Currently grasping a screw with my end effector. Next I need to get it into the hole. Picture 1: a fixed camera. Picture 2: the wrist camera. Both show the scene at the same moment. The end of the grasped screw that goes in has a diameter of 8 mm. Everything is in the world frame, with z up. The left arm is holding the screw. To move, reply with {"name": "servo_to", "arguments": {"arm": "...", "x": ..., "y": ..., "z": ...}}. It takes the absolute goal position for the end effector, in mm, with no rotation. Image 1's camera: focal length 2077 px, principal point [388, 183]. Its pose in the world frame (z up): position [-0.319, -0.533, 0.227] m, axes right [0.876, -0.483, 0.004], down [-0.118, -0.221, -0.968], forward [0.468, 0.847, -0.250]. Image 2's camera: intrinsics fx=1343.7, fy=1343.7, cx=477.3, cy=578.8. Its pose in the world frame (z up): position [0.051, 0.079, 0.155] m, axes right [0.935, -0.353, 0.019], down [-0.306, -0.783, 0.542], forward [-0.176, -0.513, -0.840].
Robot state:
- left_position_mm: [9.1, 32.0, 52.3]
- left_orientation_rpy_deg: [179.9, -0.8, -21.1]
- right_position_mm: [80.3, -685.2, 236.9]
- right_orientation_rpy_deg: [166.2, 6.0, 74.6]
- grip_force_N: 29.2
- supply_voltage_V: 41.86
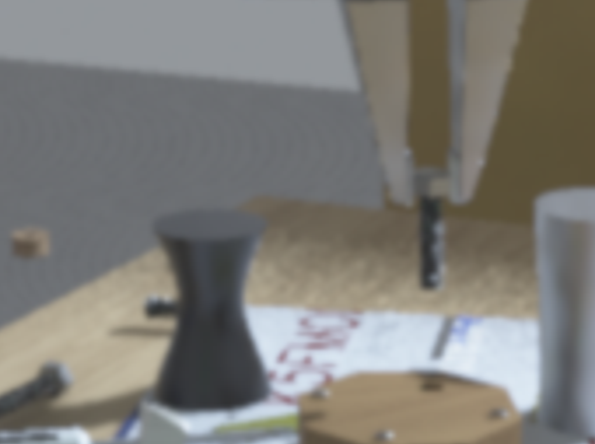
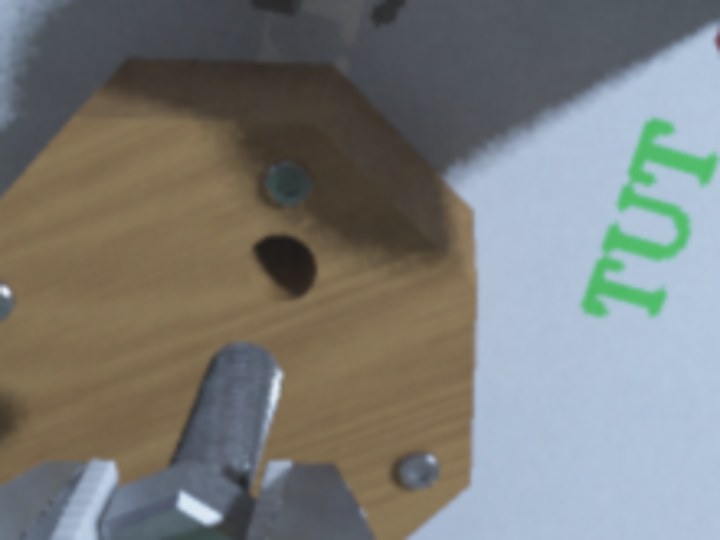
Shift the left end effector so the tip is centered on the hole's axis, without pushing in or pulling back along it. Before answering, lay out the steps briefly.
Now at [9.1, 32.0, 52.3]
Move by [0.1, -0.7, 0.0]
x: 9.1 + 0.1 = 9.2
y: 32.0 - 0.7 = 31.3
z: 52.3 + 0.0 = 52.3
So: {"name": "servo_to", "arguments": {"arm": "left", "x": 9.2, "y": 31.3, "z": 52.3}}
